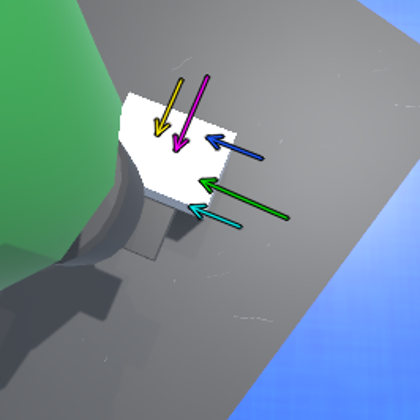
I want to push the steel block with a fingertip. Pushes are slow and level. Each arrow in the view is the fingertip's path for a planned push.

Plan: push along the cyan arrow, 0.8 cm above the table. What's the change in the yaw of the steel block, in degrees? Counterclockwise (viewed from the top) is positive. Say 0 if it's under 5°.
-8
